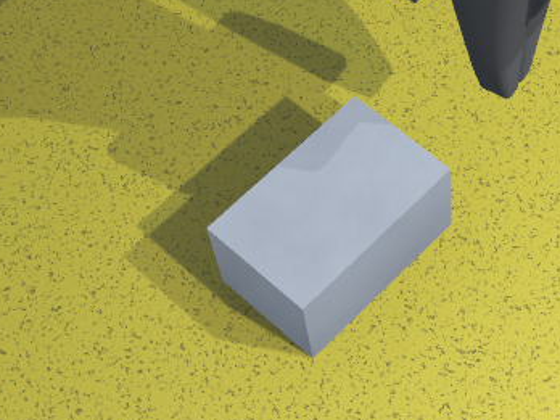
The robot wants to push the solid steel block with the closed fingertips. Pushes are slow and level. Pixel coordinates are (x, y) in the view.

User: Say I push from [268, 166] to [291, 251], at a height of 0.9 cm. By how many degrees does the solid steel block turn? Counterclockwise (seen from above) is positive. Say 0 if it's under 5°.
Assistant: 16
